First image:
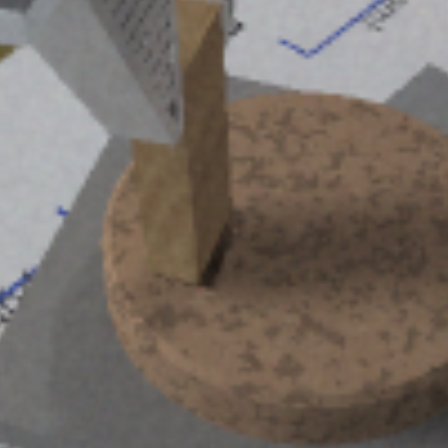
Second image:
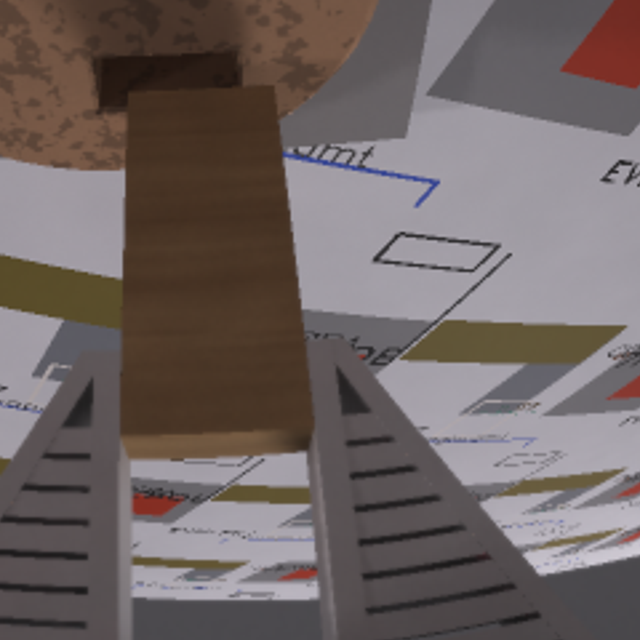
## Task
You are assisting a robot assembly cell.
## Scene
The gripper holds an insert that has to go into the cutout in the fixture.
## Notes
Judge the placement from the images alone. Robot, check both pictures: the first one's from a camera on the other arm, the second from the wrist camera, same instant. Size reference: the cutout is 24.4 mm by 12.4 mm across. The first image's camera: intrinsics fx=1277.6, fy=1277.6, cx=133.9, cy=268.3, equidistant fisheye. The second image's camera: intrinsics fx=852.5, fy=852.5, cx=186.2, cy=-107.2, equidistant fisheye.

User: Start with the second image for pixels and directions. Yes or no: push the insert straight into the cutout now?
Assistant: No. Swing the insert's rear end 2.7° nearer to the camera, pivoting on its tip. Shift the insert 5.8 mm to the left. Then push it straight in.
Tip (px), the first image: (190, 239)
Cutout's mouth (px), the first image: (200, 240)
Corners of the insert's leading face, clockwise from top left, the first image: (183, 197), (232, 207), (198, 284), (147, 273)
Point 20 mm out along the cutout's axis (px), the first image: (200, 178)
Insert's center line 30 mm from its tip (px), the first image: (182, 139)
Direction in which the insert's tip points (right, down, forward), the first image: [0.09, 0.66, 0.75]
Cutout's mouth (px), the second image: (166, 84)
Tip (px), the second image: (202, 111)
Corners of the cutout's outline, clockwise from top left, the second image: (90, 61), (238, 54), (238, 104), (99, 110)
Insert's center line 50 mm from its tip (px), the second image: (215, 398)
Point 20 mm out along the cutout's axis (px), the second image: (167, 176)
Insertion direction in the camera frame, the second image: [-0.02, -0.55, 0.84]
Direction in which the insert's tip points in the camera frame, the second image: [-0.02, -0.59, 0.81]
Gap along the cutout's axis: 6.4 mm
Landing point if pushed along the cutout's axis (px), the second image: (200, 83)
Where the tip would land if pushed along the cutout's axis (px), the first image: (191, 258)
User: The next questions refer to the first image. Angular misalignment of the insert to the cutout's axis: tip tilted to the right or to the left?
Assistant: Right
